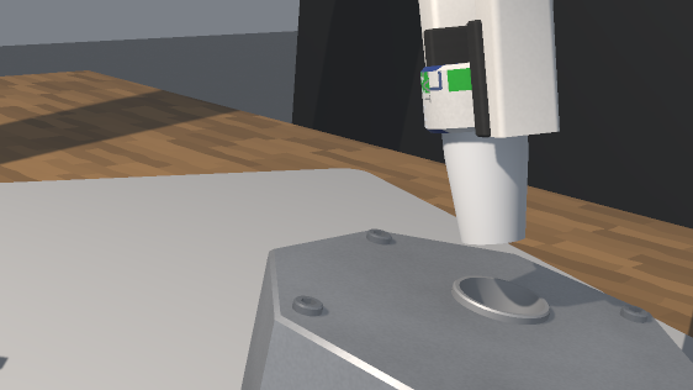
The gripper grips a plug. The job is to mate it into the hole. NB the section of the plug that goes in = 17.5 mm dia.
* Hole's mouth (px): (501, 295)
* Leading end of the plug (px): (493, 239)
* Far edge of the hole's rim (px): (505, 281)
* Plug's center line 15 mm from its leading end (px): (487, 169)
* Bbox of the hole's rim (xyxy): [459, 277, 544, 313]
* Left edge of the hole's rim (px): (459, 283)
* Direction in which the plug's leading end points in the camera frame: [0.10, 0.99, 0.08]
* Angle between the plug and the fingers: 0.0°
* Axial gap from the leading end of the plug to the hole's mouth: 11.5 mm
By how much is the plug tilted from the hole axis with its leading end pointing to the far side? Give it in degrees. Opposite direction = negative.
-7.3
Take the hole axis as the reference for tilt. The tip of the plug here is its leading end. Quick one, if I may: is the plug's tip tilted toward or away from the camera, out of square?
Toward
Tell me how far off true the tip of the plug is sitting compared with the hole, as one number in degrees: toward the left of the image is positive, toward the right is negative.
-18.9°
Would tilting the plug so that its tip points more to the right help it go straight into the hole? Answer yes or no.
no
